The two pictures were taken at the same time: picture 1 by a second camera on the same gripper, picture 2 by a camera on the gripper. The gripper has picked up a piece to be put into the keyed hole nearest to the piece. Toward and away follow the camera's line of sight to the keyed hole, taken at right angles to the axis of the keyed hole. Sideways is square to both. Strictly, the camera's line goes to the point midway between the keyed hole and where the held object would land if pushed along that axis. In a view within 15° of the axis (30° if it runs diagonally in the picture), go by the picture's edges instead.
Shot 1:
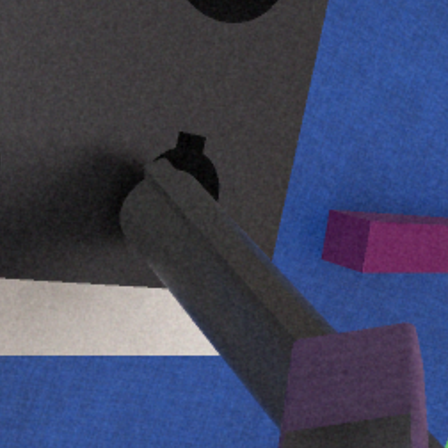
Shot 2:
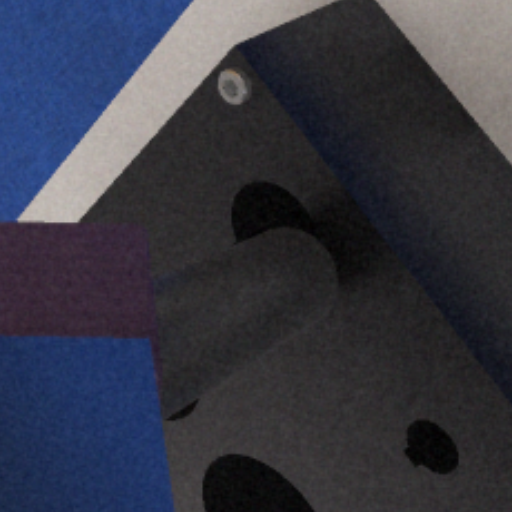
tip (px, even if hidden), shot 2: (291, 276)

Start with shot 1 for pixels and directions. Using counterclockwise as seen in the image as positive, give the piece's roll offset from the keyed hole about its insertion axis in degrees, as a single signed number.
33.5

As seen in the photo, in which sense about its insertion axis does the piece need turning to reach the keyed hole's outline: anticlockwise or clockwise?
clockwise
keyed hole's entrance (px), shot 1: (180, 194)
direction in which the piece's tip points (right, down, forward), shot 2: [0.54, -0.06, 0.84]
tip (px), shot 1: (159, 205)
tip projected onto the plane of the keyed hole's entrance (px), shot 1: (145, 200)
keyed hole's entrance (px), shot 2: (274, 233)

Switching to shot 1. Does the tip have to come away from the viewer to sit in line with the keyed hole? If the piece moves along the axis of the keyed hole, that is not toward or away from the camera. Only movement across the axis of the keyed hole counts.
yes

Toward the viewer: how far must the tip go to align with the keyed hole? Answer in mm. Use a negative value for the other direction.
-8.1
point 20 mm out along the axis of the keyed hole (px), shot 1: (236, 211)
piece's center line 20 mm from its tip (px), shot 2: (246, 300)

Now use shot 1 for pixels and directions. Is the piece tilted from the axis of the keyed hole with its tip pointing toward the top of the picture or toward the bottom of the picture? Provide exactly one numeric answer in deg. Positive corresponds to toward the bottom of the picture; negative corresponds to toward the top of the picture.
-21.4

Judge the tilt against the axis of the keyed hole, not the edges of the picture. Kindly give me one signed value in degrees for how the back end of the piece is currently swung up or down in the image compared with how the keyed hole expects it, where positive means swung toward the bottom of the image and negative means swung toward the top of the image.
+21.4°
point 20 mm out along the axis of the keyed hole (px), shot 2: (204, 275)
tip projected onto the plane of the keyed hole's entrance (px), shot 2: (308, 264)
